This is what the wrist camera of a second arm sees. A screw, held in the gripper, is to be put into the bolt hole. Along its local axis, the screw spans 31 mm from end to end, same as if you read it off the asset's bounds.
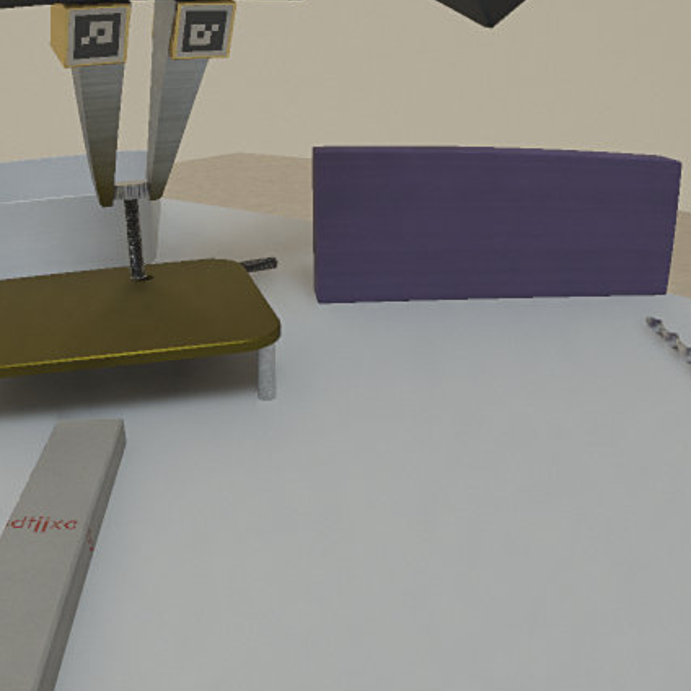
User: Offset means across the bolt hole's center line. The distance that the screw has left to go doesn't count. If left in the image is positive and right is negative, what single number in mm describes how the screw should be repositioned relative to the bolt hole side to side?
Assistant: -1.8 mm
